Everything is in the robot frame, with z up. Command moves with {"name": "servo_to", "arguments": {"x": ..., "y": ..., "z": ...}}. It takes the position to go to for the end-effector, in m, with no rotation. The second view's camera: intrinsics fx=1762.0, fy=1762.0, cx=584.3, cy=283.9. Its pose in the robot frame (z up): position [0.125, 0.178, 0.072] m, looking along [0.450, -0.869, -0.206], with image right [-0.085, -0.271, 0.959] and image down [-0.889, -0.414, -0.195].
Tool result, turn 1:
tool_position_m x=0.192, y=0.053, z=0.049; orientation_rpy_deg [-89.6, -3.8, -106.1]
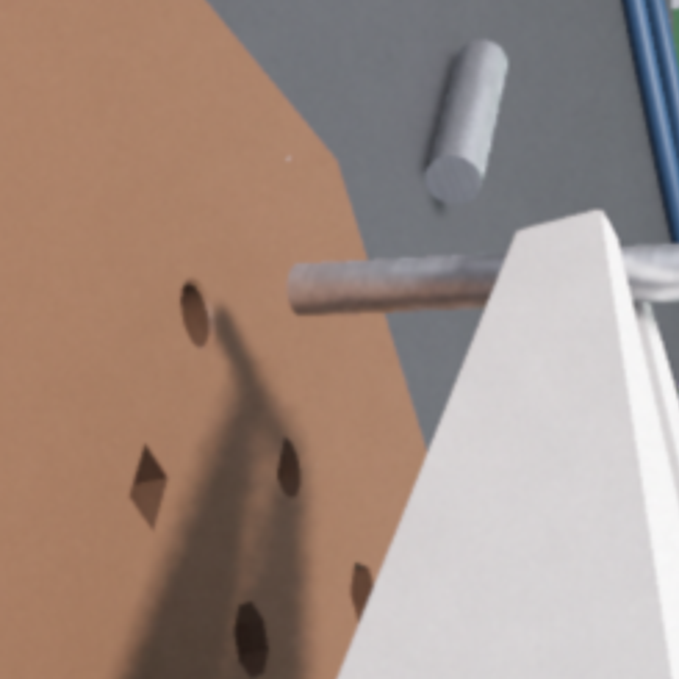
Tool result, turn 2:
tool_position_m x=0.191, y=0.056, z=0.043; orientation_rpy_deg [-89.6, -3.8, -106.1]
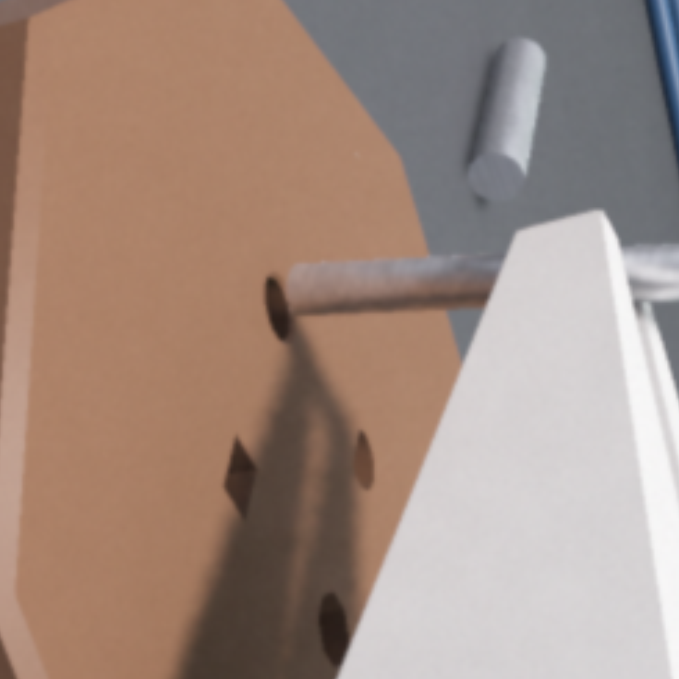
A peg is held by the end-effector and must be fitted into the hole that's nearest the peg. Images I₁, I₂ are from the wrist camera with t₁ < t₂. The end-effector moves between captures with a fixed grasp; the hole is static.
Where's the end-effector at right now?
x=0.191, y=0.056, z=0.043
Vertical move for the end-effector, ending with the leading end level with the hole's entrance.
{"name": "servo_to", "arguments": {"x": 0.191, "y": 0.056, "z": 0.041}}
